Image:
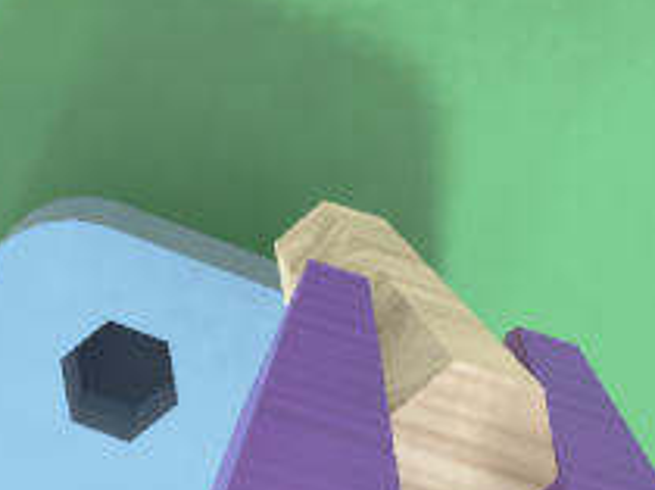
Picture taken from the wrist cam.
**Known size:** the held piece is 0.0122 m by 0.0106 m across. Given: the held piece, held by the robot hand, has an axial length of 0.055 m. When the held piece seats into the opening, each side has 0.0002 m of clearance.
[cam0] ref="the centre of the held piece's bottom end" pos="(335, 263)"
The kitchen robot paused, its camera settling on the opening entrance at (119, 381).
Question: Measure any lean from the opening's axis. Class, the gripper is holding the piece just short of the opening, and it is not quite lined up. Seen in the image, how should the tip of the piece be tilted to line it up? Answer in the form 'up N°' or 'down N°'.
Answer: down 4.6°
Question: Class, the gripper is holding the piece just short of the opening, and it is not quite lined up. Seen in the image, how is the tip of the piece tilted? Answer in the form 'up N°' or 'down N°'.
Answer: up 4.6°
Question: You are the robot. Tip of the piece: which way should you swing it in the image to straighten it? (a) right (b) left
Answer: a
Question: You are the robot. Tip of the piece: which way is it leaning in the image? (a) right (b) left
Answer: b
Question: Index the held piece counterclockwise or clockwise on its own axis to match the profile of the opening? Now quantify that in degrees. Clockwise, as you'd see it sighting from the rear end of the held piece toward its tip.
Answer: 1.9° clockwise
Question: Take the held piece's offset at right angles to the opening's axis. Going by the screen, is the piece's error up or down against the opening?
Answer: The error is up on the screen.
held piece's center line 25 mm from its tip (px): (385, 332)
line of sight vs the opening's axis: 12.1°
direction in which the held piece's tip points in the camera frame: [-0.11, -0.16, 0.98]
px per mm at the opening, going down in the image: 10.0
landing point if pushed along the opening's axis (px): (327, 247)
